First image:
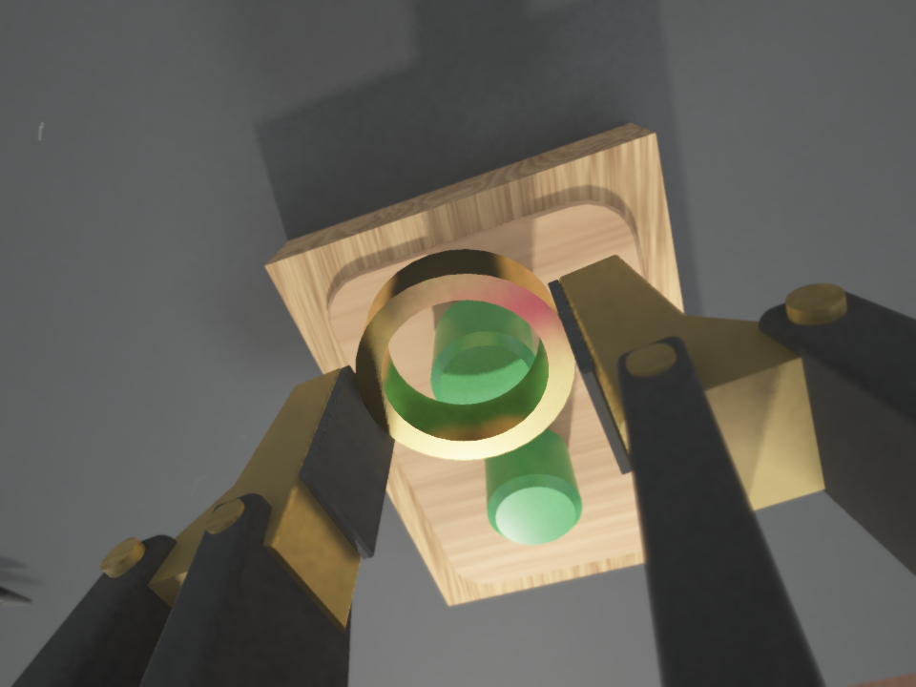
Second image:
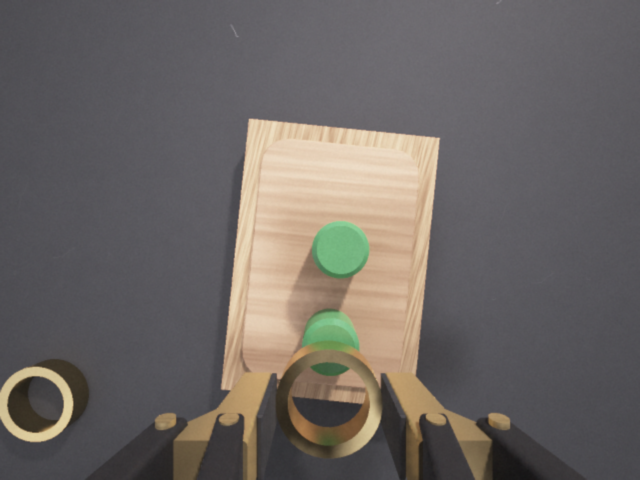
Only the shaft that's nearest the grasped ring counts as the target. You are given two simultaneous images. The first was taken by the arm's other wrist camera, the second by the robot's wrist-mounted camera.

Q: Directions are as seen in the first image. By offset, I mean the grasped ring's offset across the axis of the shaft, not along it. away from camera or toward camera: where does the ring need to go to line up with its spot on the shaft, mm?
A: away from camera, 12.6 mm
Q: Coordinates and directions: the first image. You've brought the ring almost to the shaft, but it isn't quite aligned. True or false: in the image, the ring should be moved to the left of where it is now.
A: False
